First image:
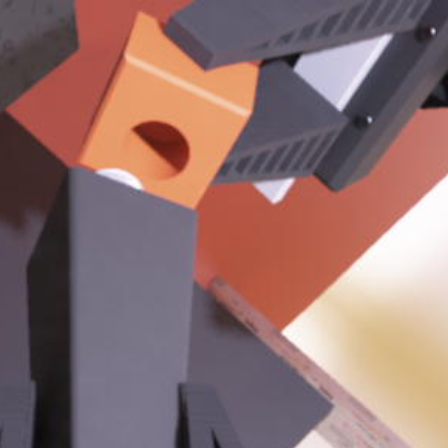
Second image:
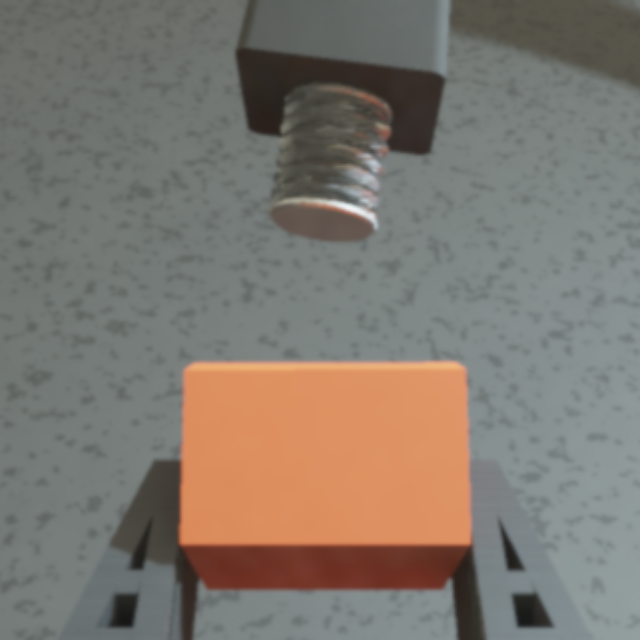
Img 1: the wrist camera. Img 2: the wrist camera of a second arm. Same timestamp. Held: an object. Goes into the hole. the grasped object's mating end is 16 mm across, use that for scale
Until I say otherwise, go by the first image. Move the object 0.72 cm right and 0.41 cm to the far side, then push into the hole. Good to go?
No. Swing the object's back end 8° left and 7° to the far side, pivoting on its tip. Then make that move, and slide it straight in.
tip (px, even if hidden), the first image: [110, 198]
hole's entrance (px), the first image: [155, 151]
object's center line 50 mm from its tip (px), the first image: [108, 341]
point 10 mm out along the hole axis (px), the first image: [149, 174]
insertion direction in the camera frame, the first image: [0.18, -0.72, 0.67]
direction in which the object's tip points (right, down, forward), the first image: [0.01, -0.67, 0.74]
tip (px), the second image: [322, 224]
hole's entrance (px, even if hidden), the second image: [300, 402]
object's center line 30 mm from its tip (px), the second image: [351, 25]
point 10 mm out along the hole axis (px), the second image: [300, 329]
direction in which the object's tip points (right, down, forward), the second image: [-0.14, 0.98, -0.10]
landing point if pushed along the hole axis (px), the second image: [322, 419]
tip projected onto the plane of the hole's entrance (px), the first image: [131, 128]
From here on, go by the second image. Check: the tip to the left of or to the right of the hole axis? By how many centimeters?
right, 0.29 cm
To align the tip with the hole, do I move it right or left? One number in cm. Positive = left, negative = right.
0.29
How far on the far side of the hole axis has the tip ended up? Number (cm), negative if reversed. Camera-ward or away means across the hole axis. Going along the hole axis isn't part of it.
0.78
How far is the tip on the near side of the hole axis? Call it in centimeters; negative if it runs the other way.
-0.78
